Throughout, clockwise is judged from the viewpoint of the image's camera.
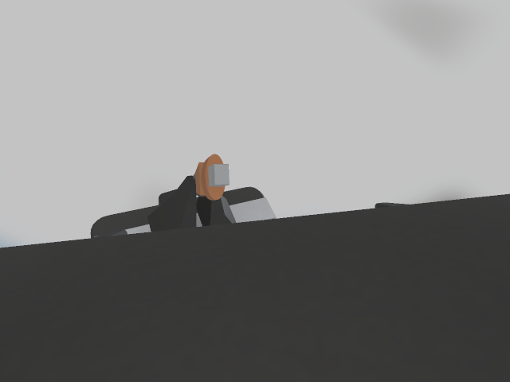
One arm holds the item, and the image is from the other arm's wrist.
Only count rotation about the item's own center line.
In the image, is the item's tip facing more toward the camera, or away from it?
Toward

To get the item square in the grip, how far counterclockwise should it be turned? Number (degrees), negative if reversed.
10
